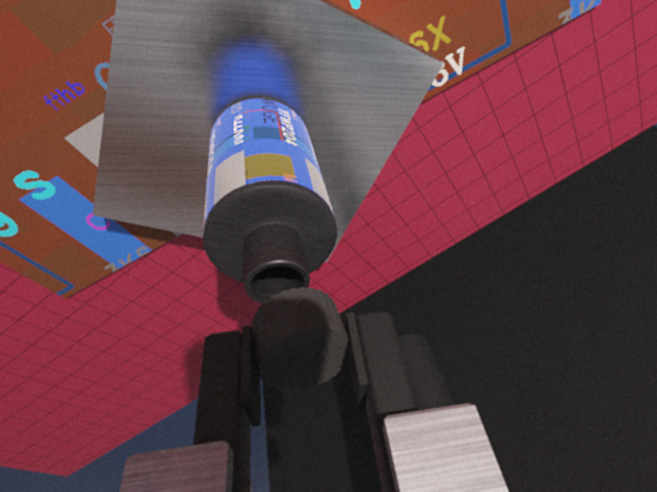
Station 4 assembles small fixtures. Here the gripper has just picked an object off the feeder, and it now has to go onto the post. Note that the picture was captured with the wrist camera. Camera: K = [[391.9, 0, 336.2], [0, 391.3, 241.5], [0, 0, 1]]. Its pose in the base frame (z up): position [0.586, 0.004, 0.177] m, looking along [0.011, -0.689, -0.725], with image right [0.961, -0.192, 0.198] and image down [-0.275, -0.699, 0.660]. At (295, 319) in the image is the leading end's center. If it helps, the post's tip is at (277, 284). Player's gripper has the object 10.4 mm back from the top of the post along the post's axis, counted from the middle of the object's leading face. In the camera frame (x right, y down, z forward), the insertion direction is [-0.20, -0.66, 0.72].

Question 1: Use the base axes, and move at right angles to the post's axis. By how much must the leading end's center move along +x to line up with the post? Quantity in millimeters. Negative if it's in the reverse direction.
-3

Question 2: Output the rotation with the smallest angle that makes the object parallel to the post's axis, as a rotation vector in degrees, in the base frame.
[3, -6, 0]

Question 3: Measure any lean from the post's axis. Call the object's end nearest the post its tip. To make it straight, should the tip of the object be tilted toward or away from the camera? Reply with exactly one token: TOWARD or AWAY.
TOWARD

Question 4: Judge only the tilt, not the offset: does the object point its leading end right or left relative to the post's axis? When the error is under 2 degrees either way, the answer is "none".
left

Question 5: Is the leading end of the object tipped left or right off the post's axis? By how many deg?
5.1 degrees left

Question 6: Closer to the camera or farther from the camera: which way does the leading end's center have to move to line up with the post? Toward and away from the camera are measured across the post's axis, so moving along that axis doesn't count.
closer

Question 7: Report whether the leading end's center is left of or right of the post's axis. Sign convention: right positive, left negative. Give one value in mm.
+4

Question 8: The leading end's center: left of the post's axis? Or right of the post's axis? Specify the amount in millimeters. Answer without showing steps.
4 mm right

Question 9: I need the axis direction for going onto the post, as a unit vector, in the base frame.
[0.00, 0.00, -1.00]
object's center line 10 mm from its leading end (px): (302, 344)
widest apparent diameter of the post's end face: 63 px
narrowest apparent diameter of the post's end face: 42 px
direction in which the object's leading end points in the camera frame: [-0.28, -0.59, 0.76]
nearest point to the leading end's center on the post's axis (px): (280, 310)
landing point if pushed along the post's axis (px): (291, 293)
